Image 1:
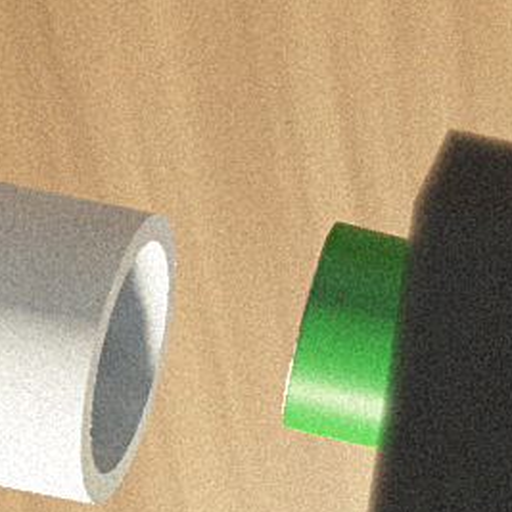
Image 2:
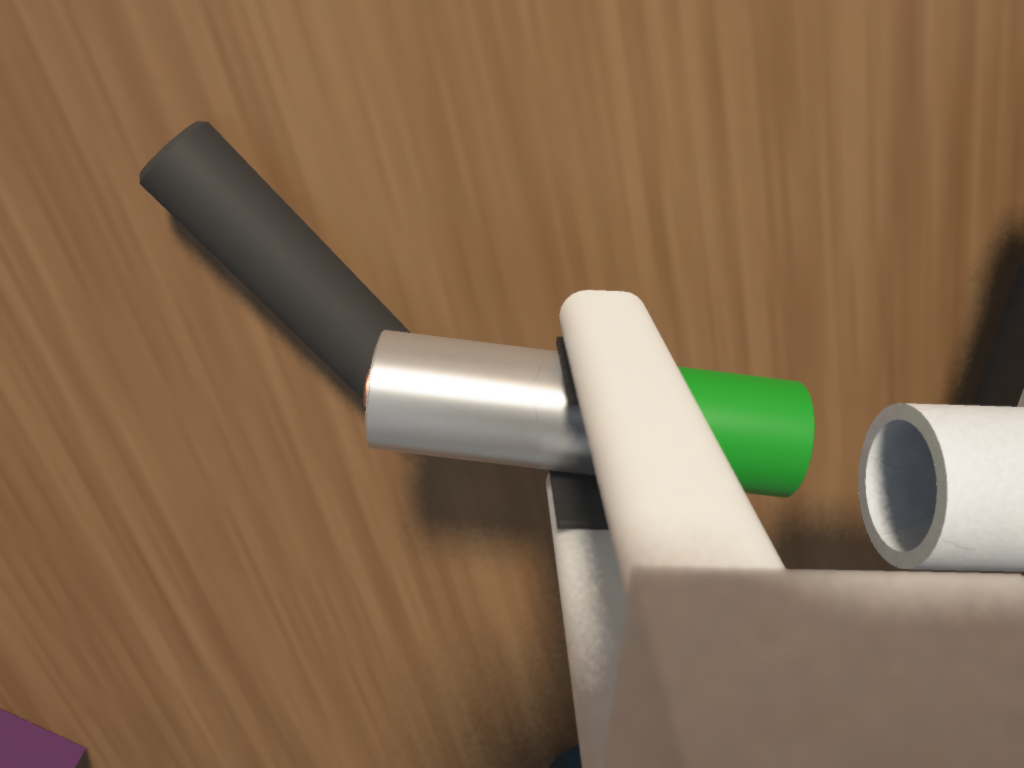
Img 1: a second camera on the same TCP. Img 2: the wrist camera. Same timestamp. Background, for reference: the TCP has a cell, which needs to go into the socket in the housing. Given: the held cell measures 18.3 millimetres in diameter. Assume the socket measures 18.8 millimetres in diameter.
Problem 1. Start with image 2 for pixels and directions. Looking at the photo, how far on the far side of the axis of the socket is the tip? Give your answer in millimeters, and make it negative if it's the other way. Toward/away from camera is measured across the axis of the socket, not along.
+10

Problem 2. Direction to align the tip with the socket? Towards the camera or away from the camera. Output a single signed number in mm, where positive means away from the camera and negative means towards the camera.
-10

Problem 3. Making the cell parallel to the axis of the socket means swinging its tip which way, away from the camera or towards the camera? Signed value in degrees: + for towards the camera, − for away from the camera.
-1

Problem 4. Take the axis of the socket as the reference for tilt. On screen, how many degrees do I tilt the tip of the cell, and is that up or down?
5°, up
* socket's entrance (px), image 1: [130, 358]
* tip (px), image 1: [307, 322]
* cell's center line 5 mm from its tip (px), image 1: [365, 336]
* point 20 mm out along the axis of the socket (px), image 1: [380, 407]
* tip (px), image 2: [791, 439]
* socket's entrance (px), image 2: [898, 485]
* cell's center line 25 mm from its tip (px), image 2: [633, 420]
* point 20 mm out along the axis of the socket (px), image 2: [760, 481]
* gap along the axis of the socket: 11 mm
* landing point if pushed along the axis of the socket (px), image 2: [861, 441]
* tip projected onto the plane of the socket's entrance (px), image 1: [175, 296]
